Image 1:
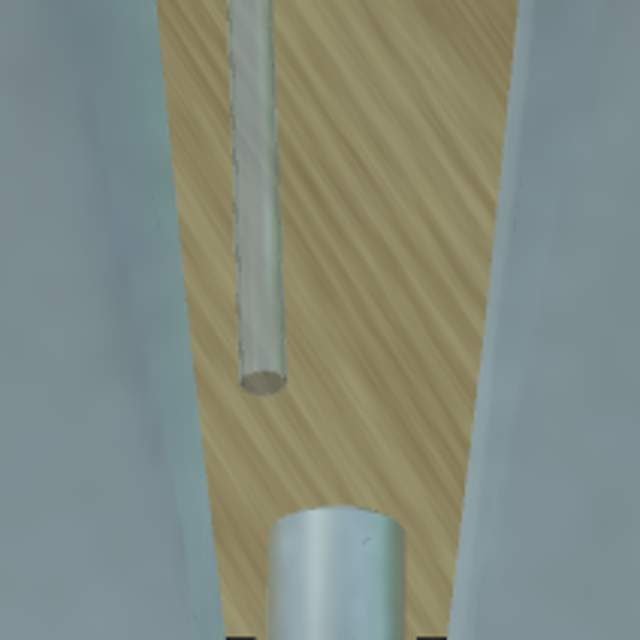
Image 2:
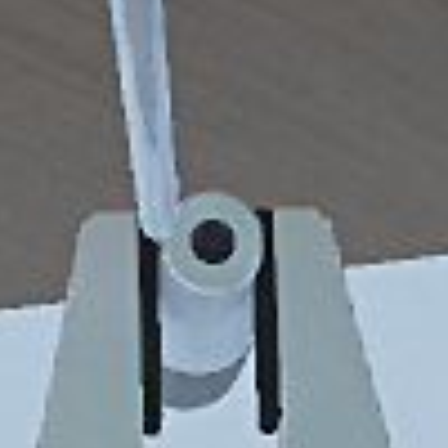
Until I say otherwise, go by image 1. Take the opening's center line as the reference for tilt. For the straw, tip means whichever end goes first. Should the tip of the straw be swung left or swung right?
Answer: It should be swung left.

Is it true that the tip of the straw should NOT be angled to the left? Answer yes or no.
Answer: no

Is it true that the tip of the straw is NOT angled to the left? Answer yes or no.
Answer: yes

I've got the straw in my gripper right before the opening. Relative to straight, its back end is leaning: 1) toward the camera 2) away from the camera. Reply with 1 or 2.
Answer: 2

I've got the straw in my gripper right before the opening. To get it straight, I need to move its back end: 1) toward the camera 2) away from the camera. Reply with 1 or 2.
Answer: 1

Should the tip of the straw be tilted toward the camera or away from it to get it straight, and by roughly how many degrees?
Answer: Away from the camera, 4°

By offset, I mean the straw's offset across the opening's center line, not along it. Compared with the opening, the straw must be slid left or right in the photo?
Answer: Right
